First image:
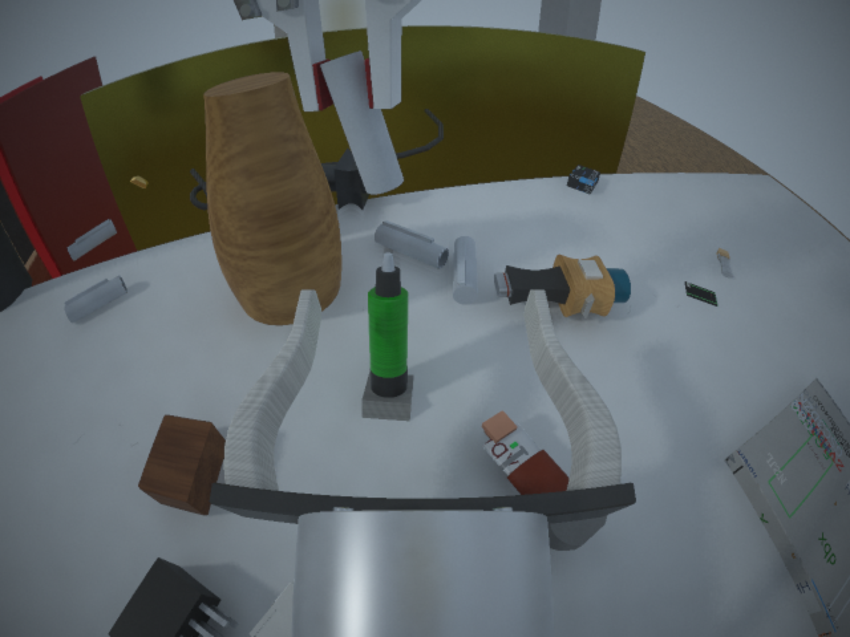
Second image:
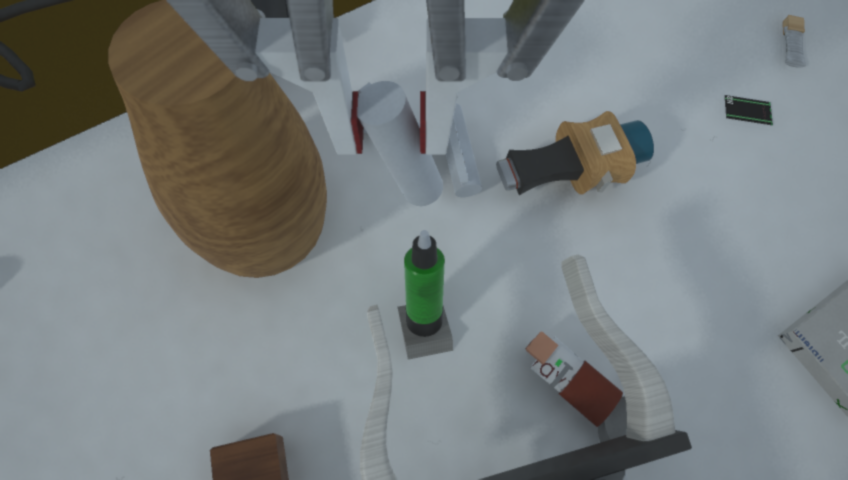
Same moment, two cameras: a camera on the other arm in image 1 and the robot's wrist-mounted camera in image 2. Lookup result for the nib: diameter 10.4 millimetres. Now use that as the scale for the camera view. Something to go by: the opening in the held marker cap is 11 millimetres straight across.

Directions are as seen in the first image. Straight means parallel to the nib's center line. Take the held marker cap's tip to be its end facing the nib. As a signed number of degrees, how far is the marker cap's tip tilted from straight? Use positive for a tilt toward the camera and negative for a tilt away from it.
-11°

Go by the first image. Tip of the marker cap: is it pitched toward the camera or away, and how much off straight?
Away, 11°

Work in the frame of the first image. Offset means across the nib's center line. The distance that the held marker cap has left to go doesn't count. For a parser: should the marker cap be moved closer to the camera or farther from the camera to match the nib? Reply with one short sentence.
It should be moved farther from the camera.

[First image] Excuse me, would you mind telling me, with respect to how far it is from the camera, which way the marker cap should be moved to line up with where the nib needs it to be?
Farther from the camera

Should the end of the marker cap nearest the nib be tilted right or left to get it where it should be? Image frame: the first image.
left

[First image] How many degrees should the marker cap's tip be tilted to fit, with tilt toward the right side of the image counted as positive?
-18°
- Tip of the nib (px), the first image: (388, 254)
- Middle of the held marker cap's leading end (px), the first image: (385, 185)
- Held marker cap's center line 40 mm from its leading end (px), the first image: (348, 80)
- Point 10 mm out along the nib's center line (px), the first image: (388, 228)
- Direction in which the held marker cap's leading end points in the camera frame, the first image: [0.27, 0.75, 0.61]
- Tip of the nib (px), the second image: (424, 233)
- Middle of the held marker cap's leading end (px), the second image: (423, 188)
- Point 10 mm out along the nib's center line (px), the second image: (424, 215)
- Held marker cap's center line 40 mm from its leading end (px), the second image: (389, 120)
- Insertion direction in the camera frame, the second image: [0.00, 0.64, 0.77]
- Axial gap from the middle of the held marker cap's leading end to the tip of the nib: 26.7 mm
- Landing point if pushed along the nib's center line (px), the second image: (423, 238)
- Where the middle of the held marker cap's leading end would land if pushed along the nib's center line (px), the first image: (384, 256)
